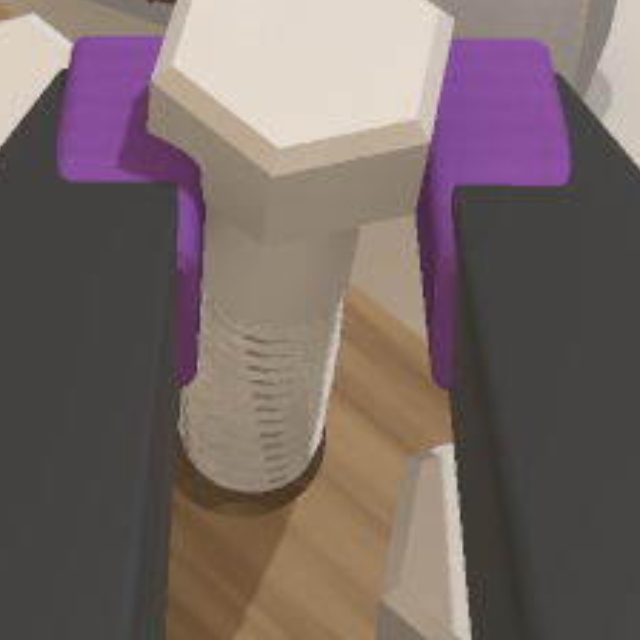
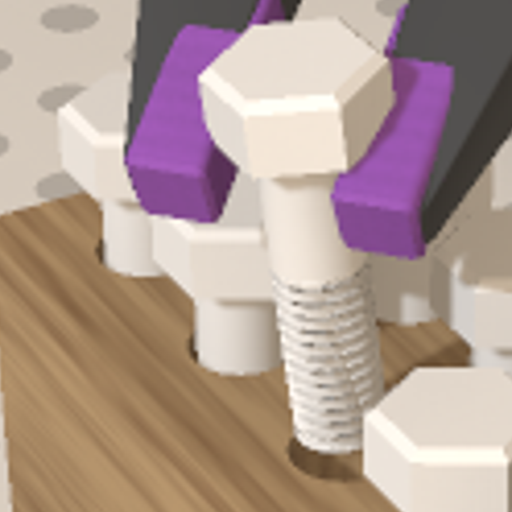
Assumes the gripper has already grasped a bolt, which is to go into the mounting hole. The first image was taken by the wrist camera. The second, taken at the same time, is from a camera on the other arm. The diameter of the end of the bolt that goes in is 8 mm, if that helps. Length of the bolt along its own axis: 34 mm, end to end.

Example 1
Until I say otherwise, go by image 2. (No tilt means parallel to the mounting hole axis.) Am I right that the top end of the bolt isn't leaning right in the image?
Yes

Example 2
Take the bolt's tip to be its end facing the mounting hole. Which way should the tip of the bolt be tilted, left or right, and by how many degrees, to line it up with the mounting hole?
Left, 5.7 degrees

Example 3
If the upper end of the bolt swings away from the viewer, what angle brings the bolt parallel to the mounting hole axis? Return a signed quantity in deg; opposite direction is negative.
2.8

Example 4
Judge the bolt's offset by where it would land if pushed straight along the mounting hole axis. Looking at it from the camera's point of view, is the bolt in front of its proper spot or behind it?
behind

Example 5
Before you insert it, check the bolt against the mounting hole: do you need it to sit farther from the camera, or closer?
Closer
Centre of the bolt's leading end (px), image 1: (249, 430)
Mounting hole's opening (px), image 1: (242, 436)
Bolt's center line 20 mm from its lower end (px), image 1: (280, 220)
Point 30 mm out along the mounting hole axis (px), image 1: (238, 147)
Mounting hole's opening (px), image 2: (344, 449)
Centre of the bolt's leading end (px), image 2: (341, 426)
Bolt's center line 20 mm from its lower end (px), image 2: (313, 217)
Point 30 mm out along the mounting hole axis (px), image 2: (341, 118)
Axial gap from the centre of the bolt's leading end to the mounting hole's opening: 1.9 mm
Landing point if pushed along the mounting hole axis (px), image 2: (341, 445)
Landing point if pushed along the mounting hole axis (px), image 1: (249, 445)
